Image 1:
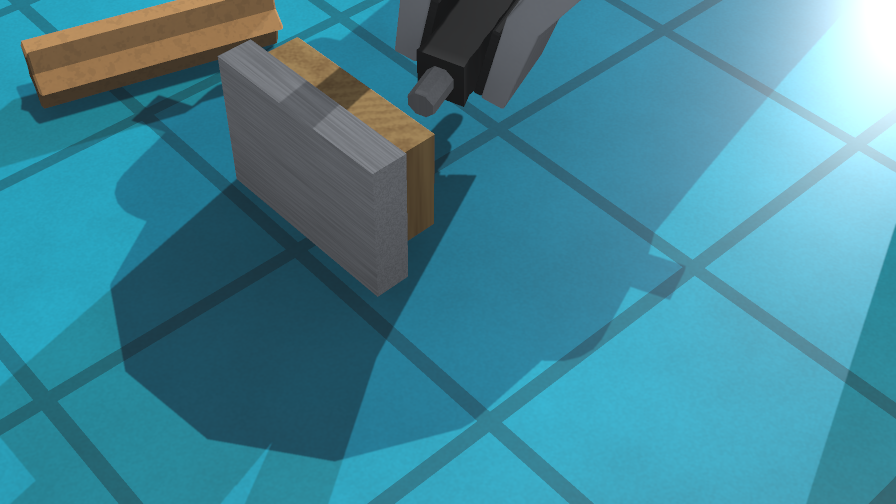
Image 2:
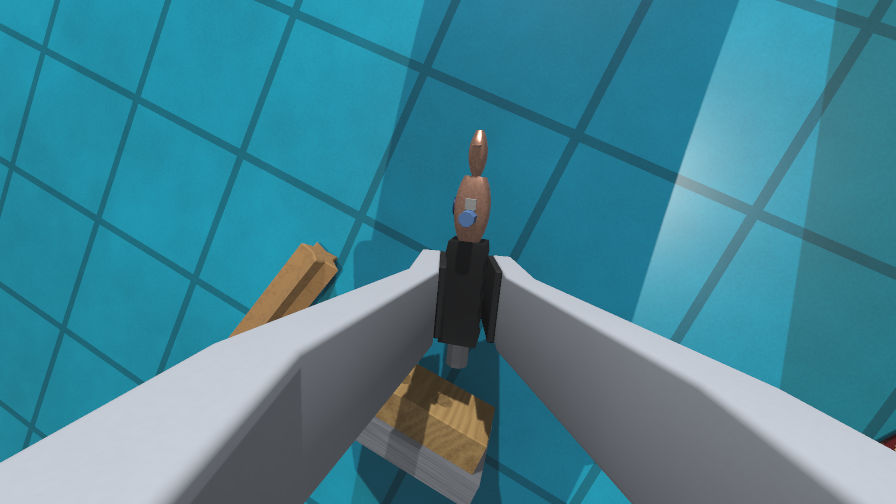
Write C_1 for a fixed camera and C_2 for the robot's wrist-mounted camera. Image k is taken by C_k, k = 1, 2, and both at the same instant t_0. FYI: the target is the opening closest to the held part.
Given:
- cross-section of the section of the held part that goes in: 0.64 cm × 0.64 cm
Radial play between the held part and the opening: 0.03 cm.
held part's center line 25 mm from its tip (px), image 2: (464, 288)
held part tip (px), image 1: (420, 105)
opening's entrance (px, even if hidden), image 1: (377, 131)
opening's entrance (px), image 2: (442, 399)
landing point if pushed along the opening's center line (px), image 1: (375, 131)
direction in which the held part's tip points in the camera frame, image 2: [-0.09, 0.98, 0.20]
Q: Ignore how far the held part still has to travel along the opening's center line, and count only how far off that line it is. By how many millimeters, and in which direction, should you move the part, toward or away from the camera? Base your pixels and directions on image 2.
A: 0.9 mm toward the camera
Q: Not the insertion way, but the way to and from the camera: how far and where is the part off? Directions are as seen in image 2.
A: 0.9 mm too far from the camera
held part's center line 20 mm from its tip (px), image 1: (464, 47)
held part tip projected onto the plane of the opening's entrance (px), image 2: (440, 397)
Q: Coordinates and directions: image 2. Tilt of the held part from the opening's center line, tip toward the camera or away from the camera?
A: away
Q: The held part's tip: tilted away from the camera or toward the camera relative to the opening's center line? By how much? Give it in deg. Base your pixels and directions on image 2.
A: away, 6°
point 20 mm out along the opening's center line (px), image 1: (448, 89)
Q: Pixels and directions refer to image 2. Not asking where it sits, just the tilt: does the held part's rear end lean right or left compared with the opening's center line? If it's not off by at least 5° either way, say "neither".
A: left
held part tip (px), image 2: (456, 363)
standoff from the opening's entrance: 12.8 mm
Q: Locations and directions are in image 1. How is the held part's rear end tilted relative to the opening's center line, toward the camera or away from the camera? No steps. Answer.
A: away
